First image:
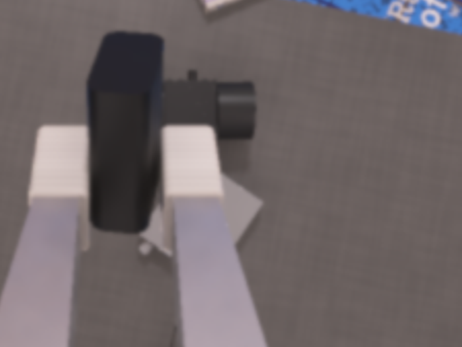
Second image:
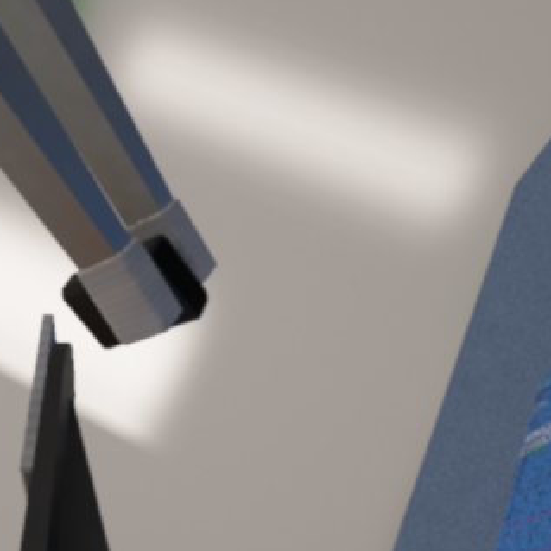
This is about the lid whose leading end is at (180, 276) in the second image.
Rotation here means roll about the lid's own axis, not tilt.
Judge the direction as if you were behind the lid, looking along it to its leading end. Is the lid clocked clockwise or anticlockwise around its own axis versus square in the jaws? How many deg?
9° clockwise
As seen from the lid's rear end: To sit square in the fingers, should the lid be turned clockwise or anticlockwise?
Anticlockwise
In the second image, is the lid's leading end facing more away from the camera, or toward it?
Toward
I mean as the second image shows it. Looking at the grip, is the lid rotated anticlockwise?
Yes
